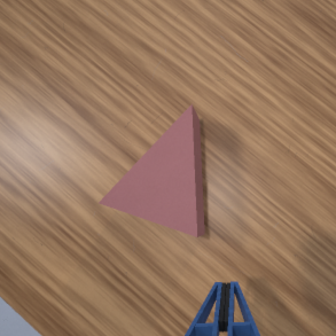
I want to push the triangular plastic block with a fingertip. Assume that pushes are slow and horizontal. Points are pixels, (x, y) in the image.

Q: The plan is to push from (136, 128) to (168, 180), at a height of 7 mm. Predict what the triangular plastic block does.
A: It slides along with almost no turn.
